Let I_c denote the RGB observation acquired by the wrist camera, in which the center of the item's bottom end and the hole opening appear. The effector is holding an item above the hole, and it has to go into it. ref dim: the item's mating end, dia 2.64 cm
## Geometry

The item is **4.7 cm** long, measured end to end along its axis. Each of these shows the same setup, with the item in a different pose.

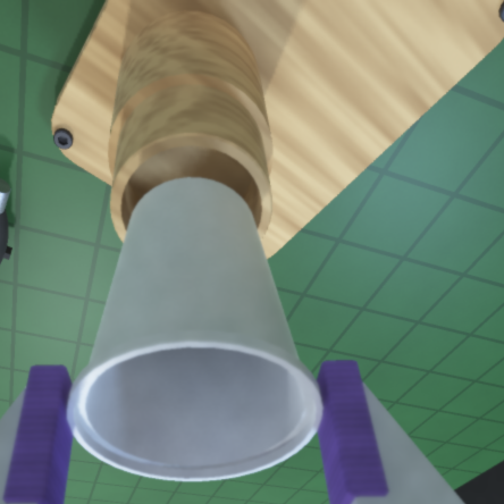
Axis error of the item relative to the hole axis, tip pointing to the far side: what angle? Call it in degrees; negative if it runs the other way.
0
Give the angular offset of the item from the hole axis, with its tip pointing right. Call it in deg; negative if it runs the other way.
0
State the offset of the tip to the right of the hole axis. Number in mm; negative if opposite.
0.0
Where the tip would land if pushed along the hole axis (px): (191, 214)

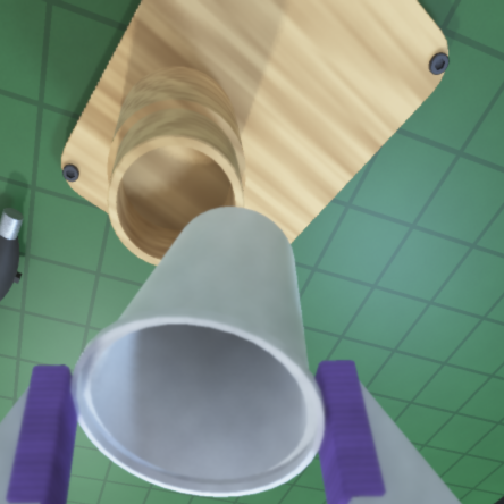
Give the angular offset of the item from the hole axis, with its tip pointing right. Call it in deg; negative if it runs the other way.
11
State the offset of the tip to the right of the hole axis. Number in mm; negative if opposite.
12.9
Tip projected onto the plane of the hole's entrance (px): (226, 207)

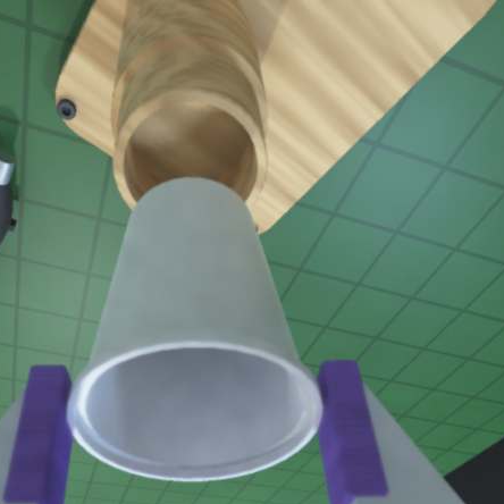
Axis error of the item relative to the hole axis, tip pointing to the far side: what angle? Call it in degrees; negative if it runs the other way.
0
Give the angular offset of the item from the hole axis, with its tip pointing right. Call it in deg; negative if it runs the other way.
0
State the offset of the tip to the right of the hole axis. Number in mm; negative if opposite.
-0.2
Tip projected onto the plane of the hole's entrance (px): (190, 180)

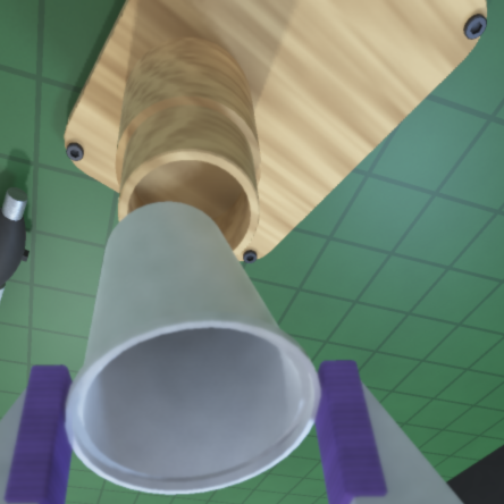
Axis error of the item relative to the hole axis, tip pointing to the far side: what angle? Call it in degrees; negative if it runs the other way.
8
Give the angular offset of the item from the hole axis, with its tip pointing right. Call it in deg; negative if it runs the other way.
-7
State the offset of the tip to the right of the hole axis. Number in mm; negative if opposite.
-5.2
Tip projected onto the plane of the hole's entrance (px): (167, 201)

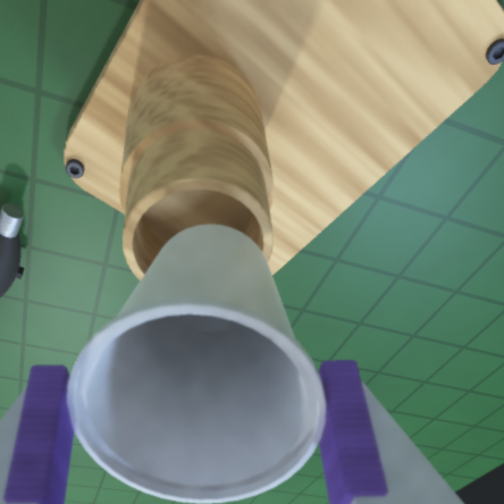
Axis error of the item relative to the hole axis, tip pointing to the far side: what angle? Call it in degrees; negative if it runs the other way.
16
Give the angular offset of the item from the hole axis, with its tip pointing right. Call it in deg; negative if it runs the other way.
5
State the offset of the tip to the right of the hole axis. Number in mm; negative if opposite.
2.7
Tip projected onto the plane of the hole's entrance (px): (209, 252)

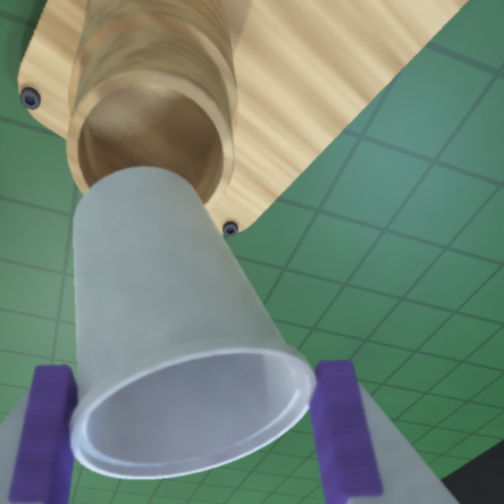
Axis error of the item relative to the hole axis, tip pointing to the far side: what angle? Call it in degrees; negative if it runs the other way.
-3
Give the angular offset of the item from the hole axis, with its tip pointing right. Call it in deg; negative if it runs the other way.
-14
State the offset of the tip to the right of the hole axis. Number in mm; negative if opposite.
-1.7
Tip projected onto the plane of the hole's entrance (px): (142, 183)

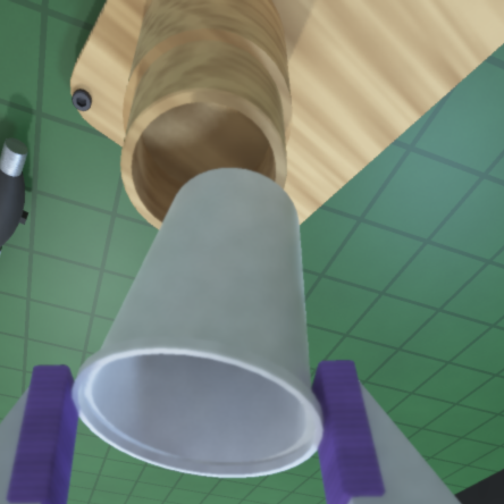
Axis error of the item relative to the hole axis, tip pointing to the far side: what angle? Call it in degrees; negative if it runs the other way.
-3
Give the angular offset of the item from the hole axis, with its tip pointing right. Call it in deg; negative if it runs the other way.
7
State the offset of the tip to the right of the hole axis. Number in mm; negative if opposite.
6.8
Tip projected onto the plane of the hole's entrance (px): (234, 191)

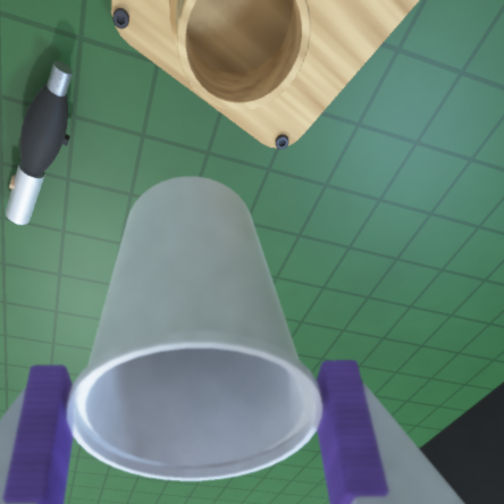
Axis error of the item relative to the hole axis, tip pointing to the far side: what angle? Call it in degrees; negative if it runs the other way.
-1
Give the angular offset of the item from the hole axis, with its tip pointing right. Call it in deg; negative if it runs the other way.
0
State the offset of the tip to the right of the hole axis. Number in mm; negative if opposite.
-16.6
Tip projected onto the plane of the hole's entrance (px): (186, 87)
